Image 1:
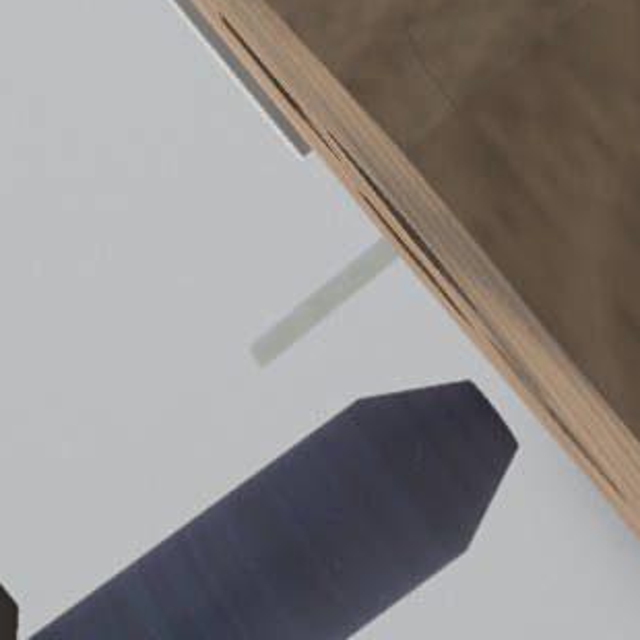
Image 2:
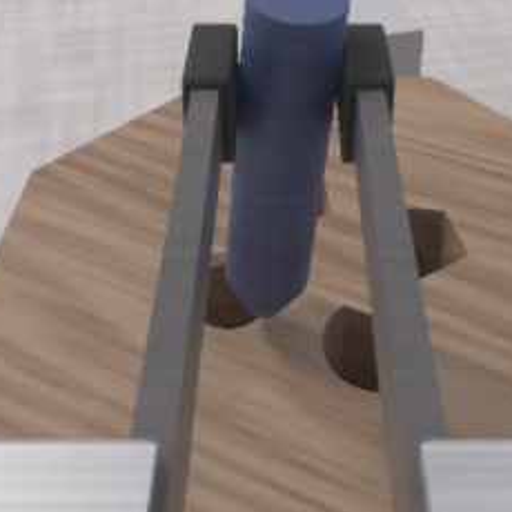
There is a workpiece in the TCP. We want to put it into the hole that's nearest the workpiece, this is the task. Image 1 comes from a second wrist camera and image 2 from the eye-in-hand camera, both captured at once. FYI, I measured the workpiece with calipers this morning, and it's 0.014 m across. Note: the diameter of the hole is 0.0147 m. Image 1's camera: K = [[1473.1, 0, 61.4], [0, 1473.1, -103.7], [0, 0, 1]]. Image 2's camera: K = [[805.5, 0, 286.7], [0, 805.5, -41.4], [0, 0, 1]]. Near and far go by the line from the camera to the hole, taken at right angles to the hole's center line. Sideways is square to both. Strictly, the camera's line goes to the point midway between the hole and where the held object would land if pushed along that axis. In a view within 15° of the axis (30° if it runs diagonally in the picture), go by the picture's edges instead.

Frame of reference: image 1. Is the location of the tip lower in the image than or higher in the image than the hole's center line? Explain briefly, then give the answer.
Tip at [493, 412], hole at [552, 414]
Gap along the axis ≈ 3.9 mm
Pushed straight in, it lands at [530, 382]
Its miss has a component of 38.4 px toward the top of the picture
Scale that way ≈ 13.05 px/mm
Offset = 38.4 / 13.05 = 2.9 mm
So: higher
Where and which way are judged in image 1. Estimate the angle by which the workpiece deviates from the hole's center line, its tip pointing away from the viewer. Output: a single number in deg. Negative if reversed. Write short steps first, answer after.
If it were straight, the workpiece would be seen about 90° from end-on
It's seen about 84° from end-on
Its tail end leans 90 - 84 = 6° toward the viewer, so its tip points away from the viewer
So: 6
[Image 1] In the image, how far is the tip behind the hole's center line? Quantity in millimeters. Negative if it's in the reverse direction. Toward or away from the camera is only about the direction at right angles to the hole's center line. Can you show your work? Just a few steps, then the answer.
Image 1: tip at [493, 412], hole at [552, 414]
Image 2: tip at [263, 301], hole at [230, 288]
Let g be the gap along the axis, d the offset away from image 1's camera, and s the offset downward in image 1
s ≈ -2.9 mm
In image 1 it looks 3.6 mm out along the axis: 1.0 g + 0.03 d = 3.6
In image 2 it looks -2.5 mm out along the axis: 0.66 g + 0.71 d - 0.25 s = -2.5
Solving: g = 3.8 mm, d = -8.1 mm
So: -8.1
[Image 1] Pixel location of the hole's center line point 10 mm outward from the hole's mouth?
[463, 487]
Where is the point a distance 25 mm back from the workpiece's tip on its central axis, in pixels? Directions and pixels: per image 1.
[246, 593]
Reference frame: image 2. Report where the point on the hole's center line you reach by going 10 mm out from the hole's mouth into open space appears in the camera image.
[229, 248]
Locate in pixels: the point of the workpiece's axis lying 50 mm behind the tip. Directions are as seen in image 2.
[289, 73]
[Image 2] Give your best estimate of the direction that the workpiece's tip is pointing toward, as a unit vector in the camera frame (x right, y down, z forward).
[-0.09, 0.86, 0.51]
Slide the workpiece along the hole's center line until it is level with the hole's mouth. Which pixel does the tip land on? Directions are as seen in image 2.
[264, 317]
